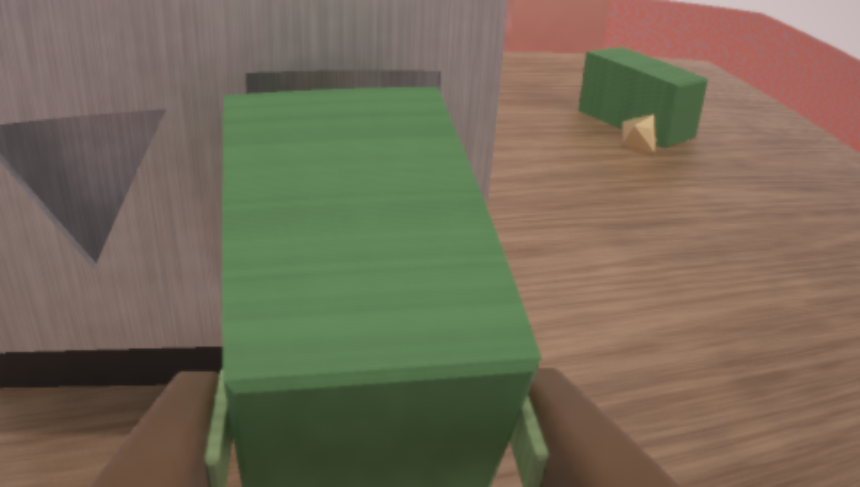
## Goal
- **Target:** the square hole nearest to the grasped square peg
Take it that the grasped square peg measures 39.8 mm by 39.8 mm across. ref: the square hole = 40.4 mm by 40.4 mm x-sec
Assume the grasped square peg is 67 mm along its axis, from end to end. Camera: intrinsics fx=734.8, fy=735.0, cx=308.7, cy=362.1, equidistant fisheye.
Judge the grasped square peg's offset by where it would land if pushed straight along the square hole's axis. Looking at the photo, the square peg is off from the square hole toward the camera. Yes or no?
Yes

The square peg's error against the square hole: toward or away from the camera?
Toward

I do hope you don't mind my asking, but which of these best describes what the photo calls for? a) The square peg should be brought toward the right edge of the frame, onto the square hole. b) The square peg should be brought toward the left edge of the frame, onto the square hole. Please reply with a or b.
a

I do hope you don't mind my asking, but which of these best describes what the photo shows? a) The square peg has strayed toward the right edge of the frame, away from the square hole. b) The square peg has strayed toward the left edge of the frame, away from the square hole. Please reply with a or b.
b

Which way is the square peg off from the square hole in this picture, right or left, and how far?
Left, 3 mm

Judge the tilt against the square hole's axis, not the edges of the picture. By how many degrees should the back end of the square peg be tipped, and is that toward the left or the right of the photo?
2.4°, toward the left.

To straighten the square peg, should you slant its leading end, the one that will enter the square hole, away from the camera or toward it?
away
